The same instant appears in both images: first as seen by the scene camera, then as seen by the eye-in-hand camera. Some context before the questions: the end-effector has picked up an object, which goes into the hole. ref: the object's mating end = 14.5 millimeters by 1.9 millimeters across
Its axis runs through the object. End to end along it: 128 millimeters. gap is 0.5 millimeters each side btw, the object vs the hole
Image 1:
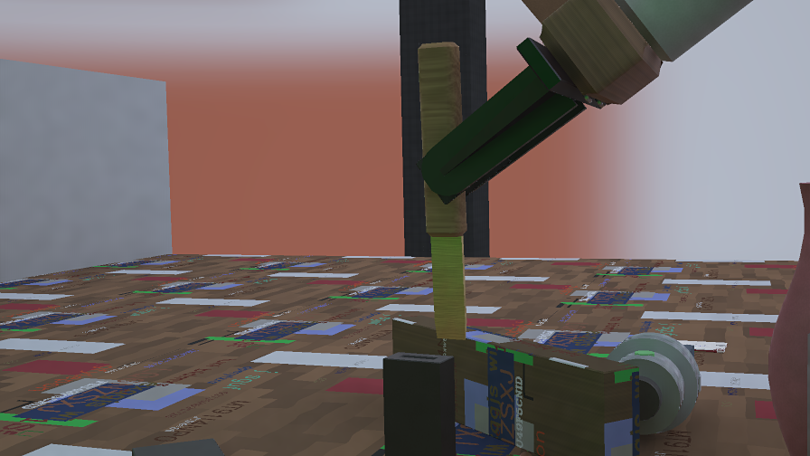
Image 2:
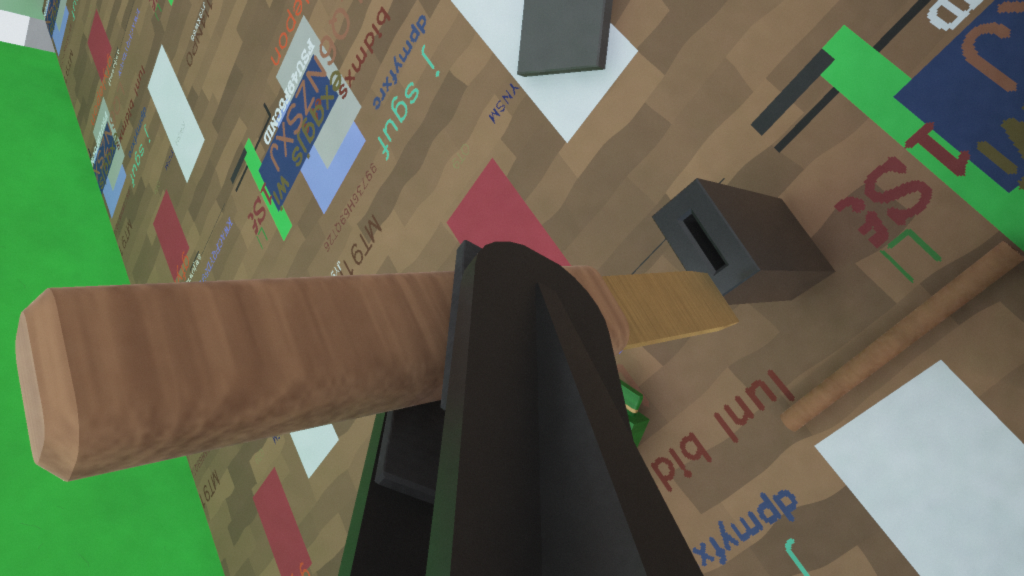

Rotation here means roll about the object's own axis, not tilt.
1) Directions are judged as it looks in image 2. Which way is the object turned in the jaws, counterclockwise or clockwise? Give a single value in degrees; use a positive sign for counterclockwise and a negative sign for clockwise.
-6
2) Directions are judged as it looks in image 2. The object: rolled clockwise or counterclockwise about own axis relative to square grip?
clockwise
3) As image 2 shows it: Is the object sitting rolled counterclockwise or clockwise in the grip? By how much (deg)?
clockwise, 6°
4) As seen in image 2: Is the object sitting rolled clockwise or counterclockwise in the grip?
clockwise
